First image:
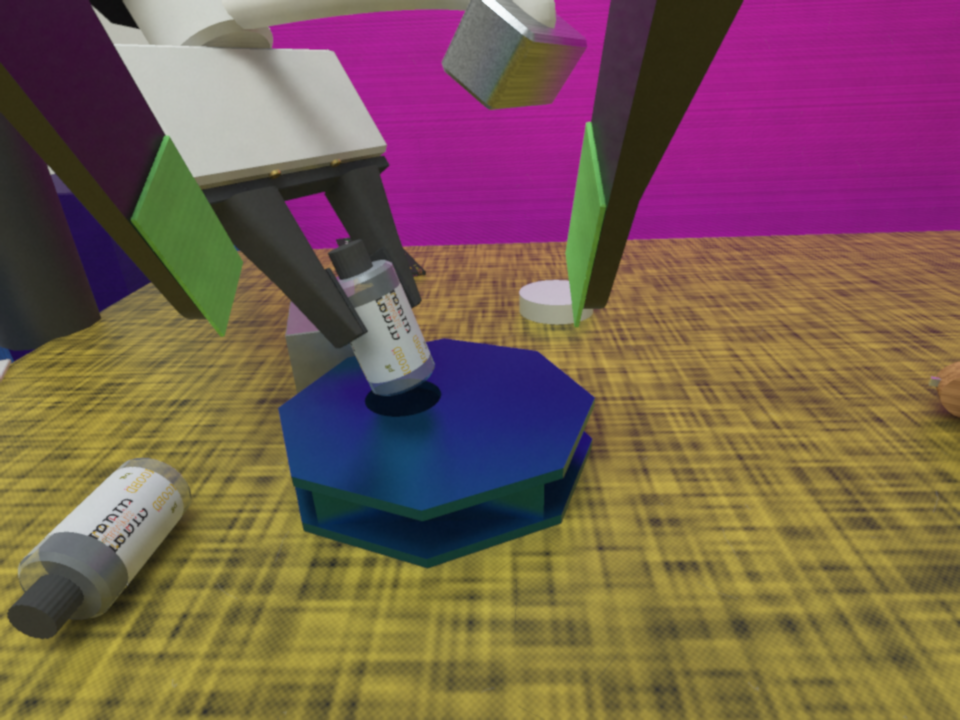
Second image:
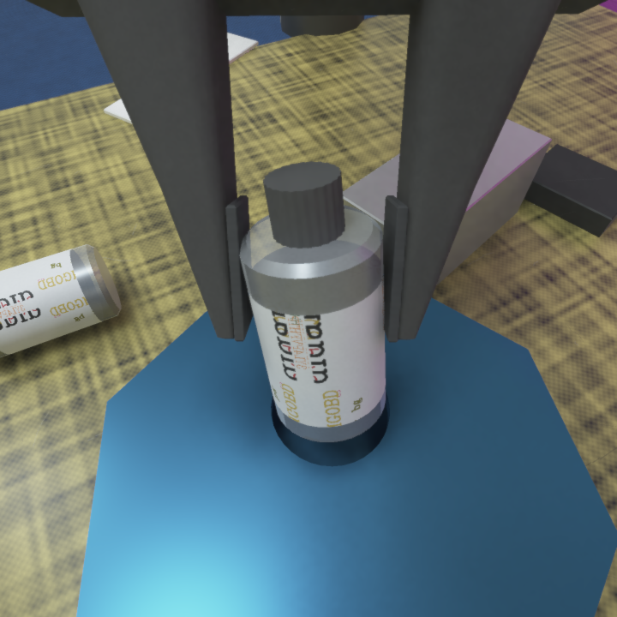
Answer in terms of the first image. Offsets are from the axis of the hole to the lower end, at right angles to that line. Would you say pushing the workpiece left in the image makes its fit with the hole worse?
No
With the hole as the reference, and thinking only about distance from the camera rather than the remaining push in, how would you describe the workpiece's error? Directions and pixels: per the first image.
Closer to the camera than the target
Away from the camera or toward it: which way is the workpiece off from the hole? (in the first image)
toward
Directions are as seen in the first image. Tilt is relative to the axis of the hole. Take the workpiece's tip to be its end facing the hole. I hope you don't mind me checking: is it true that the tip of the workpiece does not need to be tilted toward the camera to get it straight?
Yes
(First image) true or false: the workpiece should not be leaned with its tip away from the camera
false
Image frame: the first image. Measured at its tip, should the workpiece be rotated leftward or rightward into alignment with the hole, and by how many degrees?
Leftward, 17°
